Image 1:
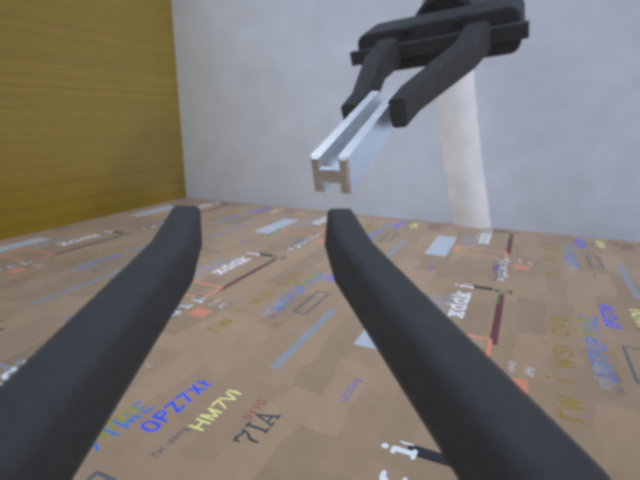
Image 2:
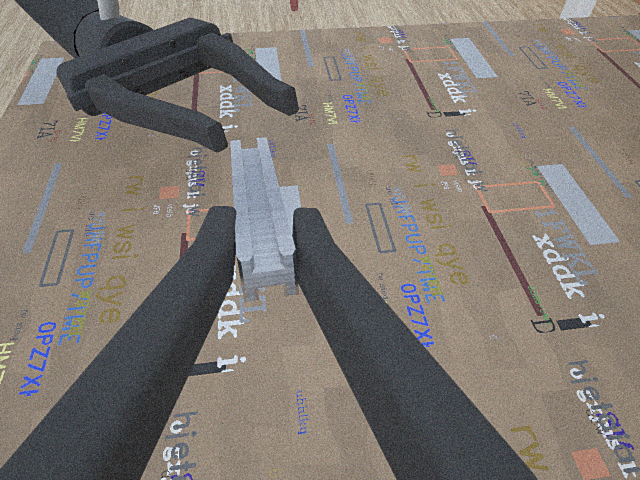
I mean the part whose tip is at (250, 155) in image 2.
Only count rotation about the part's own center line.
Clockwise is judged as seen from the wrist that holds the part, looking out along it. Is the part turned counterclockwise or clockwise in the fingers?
Counterclockwise
